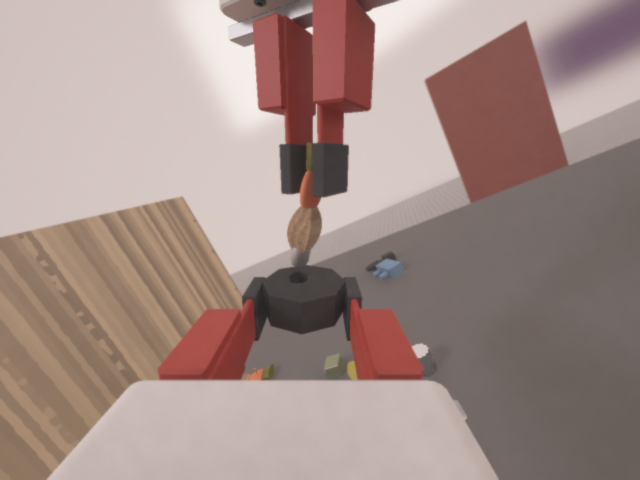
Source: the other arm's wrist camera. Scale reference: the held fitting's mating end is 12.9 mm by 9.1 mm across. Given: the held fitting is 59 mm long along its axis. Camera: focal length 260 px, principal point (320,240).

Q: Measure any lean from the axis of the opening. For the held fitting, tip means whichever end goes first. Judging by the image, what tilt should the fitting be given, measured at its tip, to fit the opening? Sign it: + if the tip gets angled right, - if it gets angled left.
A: 11.0°
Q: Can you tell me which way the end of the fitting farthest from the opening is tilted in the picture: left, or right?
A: Right
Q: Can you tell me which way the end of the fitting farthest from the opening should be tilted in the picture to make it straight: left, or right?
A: Left
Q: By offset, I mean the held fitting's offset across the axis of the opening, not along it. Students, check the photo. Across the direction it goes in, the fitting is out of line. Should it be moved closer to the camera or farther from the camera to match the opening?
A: Closer
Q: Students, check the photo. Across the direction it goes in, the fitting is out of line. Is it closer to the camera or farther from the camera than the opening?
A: Farther
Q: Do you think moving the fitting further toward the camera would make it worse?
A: No
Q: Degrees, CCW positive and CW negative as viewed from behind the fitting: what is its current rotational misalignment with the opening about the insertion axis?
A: -22.3°
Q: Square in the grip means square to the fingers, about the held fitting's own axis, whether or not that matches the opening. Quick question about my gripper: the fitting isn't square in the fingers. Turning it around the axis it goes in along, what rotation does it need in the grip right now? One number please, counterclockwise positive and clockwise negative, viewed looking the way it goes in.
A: -9.8°
